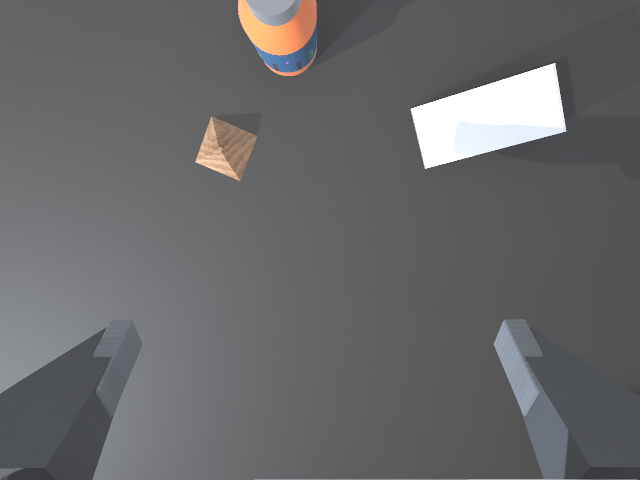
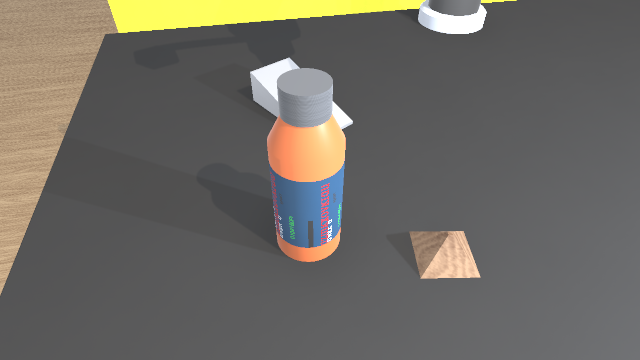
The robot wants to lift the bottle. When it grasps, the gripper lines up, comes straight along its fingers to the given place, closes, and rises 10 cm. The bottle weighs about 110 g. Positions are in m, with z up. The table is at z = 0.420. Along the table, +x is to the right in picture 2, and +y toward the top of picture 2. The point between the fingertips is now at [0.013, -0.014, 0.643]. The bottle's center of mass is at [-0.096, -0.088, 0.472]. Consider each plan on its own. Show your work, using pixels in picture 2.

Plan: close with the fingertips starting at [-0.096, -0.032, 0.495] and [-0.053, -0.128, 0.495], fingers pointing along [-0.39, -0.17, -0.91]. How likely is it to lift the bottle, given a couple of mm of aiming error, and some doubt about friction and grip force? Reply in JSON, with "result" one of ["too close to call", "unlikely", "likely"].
Open fingertips: [307, 99] and [390, 202]
Their height above the table: 0.075 m
Way in: clear.
The fingers overlap it by 0.008 m from their tips.
They meet a corner or a slope.
That's too steep for friction to hold.
Answer: {"result": "unlikely"}

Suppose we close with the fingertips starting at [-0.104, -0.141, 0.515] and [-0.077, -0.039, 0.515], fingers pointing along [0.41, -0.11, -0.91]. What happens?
Open fingertips: [283, 191] and [337, 77]
Their height above the table: 0.095 m
Way in: clear.
The fingers overlap it by 0.029 m from their tips.
Width at the pads: 0.033 m
Once gripped, the pads press on it about 25° from head-on.
Weight: about 110 g
Center of mass: [307, 180]
The pads can hold that.
Answer: It's held firmly, and lifts cleanly.

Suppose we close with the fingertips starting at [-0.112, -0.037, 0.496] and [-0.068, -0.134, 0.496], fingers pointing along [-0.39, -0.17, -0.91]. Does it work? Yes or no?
Open fingertips: [284, 103] and [360, 209]
Their height above the table: 0.076 m
Way in: clear.
The fingers overlap it by 0.028 m from their tips.
Width at the pads: 0.043 m
Once gripped, the pads press on it about 5° from head-on.
Weight: about 110 g
Center of mass: [307, 180]
The pads can hold that.
Answer: Yes
